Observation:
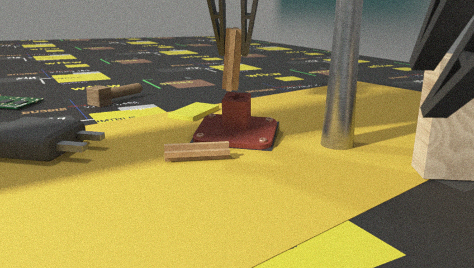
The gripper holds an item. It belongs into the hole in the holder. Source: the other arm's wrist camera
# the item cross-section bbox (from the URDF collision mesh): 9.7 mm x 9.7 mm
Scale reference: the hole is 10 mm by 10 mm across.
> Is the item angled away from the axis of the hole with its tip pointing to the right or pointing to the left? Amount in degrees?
Left, 6 deg

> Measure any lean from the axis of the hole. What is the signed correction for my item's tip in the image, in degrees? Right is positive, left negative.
6°

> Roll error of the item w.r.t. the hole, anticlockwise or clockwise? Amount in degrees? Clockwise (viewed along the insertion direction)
Unclear from this view: probably between 10 deg clockwise and 21 deg anticlockwise. I'd look again from closer, or from another side.

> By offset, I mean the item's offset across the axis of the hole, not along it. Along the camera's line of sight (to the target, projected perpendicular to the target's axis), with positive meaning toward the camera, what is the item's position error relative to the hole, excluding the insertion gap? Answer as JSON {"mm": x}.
{"mm": 14.3}

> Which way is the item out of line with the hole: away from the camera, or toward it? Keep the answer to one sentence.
It is out of line toward the camera.
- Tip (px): (230,88)
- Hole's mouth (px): (236,96)
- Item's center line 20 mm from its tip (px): (232,57)
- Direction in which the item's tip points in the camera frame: [-0.08, 0.91, 0.41]
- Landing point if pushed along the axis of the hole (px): (230,104)
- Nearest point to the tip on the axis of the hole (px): (236,81)
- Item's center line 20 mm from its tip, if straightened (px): (229,57)
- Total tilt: 6 deg
